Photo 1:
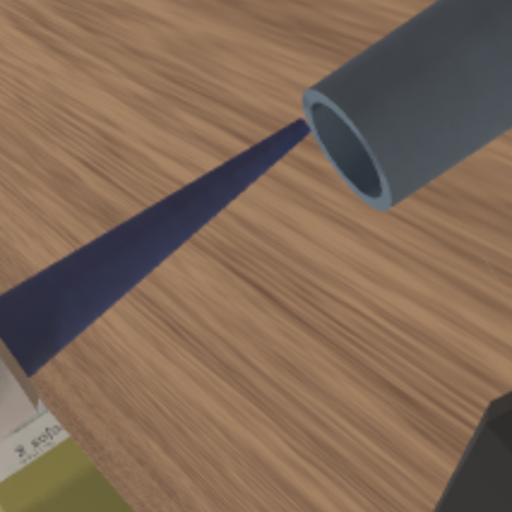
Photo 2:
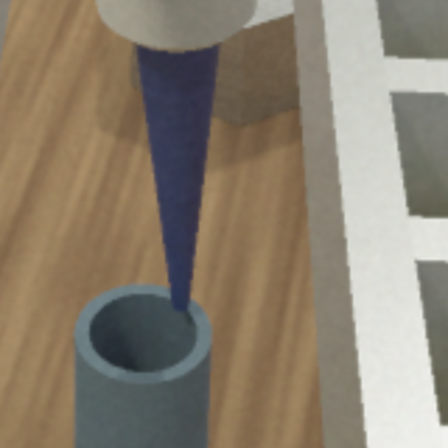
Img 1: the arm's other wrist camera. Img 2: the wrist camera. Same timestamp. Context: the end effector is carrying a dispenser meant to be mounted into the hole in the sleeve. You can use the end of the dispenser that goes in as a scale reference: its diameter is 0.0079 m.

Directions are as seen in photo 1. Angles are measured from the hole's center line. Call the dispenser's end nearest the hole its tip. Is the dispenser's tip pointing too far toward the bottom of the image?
No
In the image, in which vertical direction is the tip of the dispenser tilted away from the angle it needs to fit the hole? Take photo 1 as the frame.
Up
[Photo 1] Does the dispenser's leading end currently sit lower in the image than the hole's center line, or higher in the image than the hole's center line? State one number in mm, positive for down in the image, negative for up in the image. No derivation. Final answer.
-4
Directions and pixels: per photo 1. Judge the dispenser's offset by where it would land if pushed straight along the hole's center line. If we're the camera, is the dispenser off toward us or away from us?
away from us
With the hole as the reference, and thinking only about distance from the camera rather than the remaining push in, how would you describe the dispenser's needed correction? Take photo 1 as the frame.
Closer to the camera
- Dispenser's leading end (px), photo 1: [305, 125]
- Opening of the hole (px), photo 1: [345, 150]
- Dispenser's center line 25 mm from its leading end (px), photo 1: [60, 302]
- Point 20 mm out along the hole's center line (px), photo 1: [142, 287]
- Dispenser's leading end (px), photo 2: [180, 305]
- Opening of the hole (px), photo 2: [143, 332]
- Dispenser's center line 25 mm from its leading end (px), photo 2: [178, 73]
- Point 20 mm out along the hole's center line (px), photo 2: [147, 148]
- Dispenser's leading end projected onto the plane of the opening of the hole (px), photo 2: [180, 316]
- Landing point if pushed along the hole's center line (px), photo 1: [318, 116]
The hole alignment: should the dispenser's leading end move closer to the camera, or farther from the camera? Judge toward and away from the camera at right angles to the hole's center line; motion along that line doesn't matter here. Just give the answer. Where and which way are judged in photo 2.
Closer
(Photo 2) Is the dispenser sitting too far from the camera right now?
Yes
